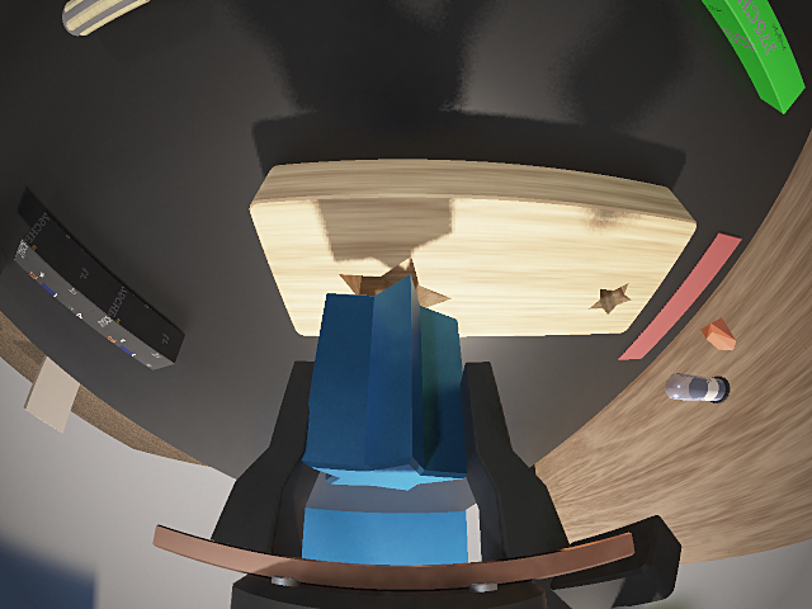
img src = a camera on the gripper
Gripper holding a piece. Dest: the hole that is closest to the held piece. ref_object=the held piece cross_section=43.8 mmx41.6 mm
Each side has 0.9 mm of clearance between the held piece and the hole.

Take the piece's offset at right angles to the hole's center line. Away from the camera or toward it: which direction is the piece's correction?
Away from the camera.
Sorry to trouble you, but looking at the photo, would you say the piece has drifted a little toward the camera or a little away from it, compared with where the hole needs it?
toward
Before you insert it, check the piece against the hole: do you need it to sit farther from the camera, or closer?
Farther
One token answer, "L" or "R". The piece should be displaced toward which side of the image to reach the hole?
R
